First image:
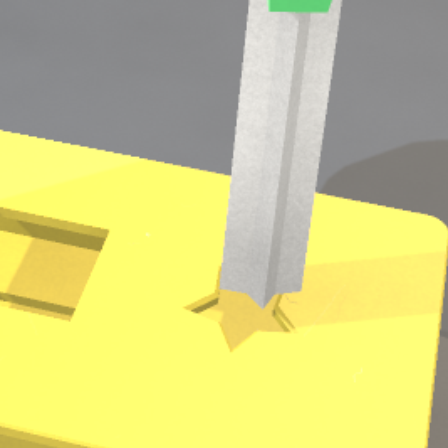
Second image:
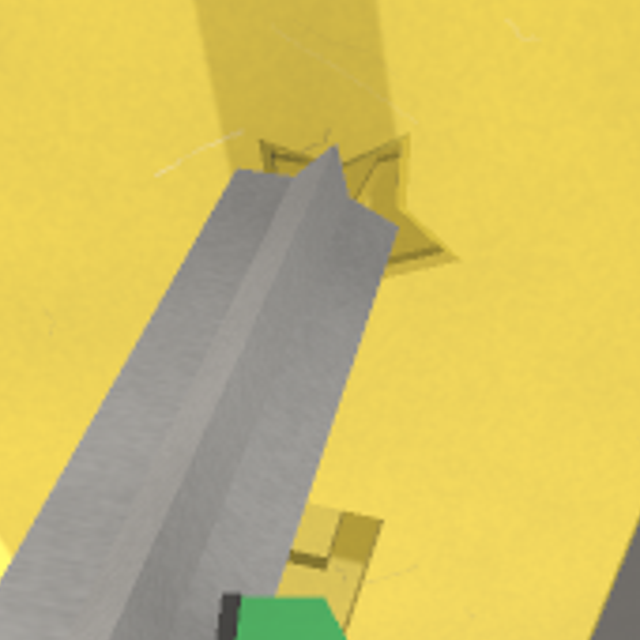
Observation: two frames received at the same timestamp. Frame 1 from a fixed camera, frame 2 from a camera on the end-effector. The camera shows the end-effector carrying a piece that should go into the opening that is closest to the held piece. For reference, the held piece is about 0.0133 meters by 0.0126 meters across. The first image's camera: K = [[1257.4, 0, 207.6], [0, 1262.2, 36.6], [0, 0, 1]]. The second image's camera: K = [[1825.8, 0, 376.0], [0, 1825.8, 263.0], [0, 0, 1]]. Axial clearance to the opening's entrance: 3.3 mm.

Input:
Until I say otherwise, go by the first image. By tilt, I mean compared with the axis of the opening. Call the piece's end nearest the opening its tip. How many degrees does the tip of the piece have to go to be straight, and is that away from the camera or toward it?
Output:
8.5°, away from the camera
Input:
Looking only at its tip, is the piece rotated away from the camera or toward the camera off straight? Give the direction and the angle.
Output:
Toward the camera, 8.5°
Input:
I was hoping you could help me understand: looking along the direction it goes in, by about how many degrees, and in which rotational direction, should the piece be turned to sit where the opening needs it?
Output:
15.5° clockwise
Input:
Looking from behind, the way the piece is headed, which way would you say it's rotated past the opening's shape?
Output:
Counterclockwise.
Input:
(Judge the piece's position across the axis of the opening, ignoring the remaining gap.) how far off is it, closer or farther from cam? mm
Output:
farther, 3 mm
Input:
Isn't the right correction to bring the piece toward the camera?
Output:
Yes
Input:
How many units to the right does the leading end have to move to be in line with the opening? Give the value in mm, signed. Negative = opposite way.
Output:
-2
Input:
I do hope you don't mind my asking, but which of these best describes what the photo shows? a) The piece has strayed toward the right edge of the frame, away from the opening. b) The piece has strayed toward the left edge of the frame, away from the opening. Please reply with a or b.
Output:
a
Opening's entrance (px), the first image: (244, 306)
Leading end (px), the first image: (259, 281)
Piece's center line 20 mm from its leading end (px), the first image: (271, 177)
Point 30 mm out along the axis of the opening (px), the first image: (258, 164)
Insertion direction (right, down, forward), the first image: [-0.06, 0.82, 0.57]
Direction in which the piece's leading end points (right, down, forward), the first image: [-0.08, 0.89, 0.44]
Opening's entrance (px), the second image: (340, 230)
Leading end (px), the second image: (309, 221)
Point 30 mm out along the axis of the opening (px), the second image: (332, 429)
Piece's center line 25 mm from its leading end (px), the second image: (242, 372)
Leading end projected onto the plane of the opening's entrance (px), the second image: (311, 203)
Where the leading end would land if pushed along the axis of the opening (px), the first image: (257, 296)
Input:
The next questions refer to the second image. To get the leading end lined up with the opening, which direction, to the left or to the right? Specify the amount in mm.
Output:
2 mm right
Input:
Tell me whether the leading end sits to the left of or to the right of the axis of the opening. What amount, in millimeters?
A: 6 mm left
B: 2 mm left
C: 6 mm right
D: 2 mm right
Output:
B
